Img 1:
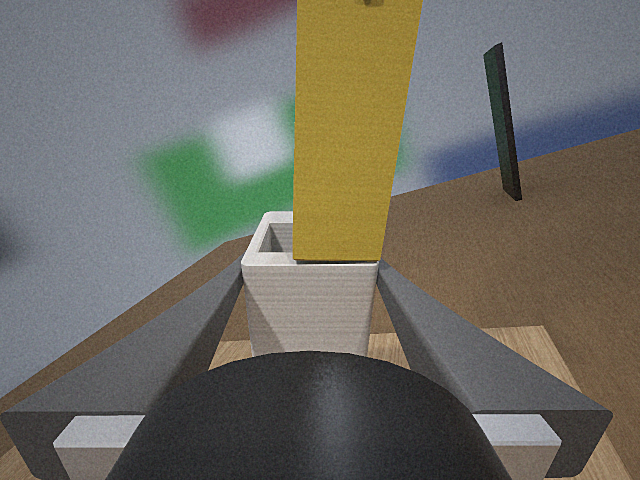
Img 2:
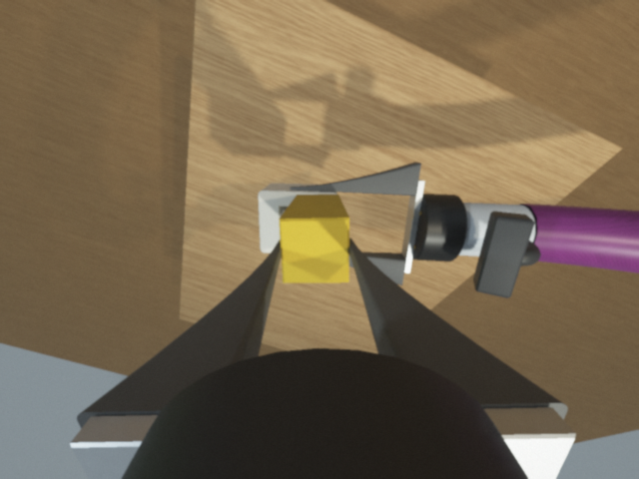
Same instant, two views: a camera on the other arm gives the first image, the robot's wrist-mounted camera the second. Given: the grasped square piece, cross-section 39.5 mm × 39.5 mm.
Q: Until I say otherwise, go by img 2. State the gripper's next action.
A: Tilt the grasped square piece's rear end 2° away from the viewer, pivoting on its leading end. Turn it 3° clockwise, as seen from its rear end. Move the grasped square piece 15 mm to the left and 16 mm away from the viewer. Then slide it straight in.
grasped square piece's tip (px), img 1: [331, 244]
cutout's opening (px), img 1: [302, 234]
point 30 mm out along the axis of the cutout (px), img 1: [301, 181]
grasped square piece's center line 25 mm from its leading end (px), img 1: [334, 196]
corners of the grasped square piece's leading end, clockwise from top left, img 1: [294, 230], [358, 231], [376, 261], [294, 260]
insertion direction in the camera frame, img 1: [-0.01, 0.91, 0.41]
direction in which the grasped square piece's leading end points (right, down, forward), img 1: [-0.05, 0.92, 0.39]
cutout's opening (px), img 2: [301, 228]
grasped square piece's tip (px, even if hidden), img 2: [317, 214]
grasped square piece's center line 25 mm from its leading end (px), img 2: [317, 220]
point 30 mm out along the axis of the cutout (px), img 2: [299, 238]
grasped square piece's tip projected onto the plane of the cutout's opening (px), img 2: [317, 214]
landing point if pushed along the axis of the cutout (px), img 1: [330, 246]
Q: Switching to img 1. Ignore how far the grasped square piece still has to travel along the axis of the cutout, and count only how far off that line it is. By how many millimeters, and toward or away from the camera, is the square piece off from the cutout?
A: 15 mm toward the camera.
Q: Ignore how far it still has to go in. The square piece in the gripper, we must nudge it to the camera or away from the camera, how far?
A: Away from the camera, 15 mm.
